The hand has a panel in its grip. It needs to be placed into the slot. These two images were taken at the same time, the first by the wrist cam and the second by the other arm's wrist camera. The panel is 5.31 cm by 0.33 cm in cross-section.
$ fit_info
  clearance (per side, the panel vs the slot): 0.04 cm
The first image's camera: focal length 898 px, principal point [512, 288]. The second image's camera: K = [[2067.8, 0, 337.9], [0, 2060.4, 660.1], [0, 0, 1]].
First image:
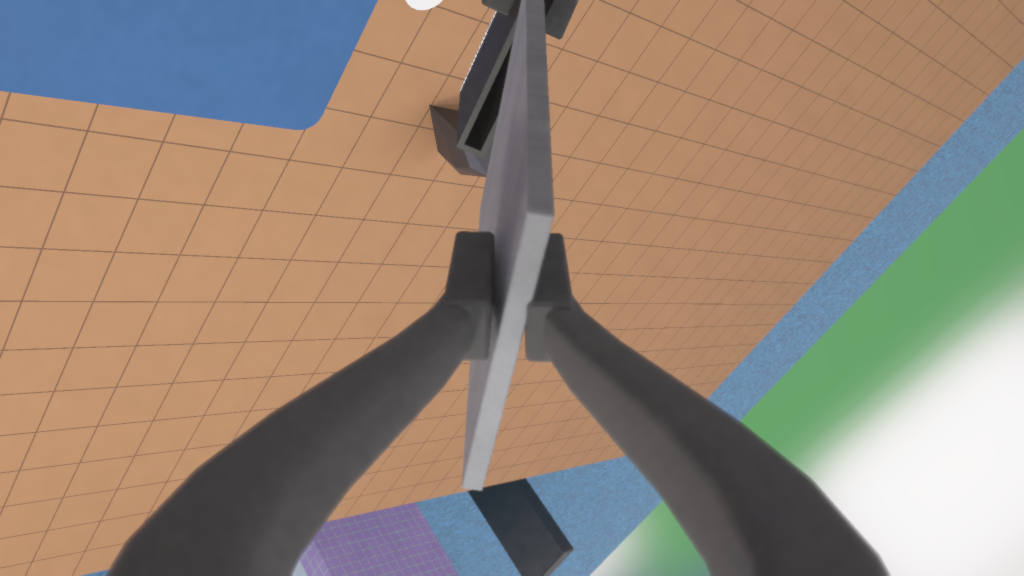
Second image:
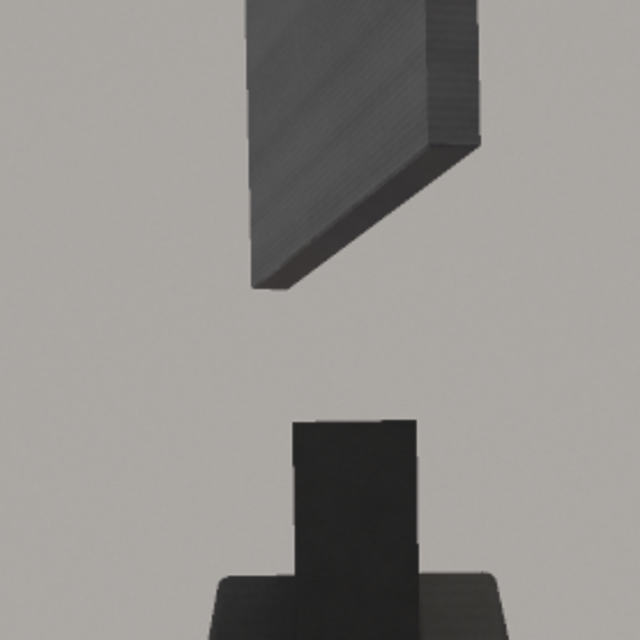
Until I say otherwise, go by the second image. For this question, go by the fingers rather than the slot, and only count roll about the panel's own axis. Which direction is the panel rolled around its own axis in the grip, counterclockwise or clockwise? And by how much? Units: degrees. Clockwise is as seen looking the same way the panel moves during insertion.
clockwise, 10°
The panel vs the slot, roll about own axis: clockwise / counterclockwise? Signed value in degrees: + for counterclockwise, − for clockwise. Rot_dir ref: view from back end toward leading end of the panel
14
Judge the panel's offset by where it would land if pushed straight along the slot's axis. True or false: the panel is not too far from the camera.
False
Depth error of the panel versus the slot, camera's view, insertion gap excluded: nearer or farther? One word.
farther
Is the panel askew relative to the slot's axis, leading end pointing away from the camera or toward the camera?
toward
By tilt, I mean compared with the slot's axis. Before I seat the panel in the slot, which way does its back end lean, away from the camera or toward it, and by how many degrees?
Away from the camera, by 5 degrees.
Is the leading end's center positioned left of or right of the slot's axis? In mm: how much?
left, 0.3 mm
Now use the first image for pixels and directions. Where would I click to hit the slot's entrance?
[522, 42]
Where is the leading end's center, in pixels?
[508, 103]
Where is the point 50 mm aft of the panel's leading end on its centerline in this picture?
[505, 247]
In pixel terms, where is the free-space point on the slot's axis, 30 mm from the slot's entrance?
[527, 97]
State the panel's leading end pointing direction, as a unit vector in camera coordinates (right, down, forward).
[0.01, -0.63, 0.78]
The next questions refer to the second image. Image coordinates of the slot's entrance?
[354, 424]
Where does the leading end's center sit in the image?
[346, 231]
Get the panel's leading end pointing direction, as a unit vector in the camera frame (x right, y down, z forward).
[0.02, 1.00, 0.02]
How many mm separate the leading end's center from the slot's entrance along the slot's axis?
14.0 mm
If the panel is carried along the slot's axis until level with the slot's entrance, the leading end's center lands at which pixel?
[349, 425]
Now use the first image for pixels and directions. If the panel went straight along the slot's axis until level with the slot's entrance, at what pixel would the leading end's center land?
[507, 77]
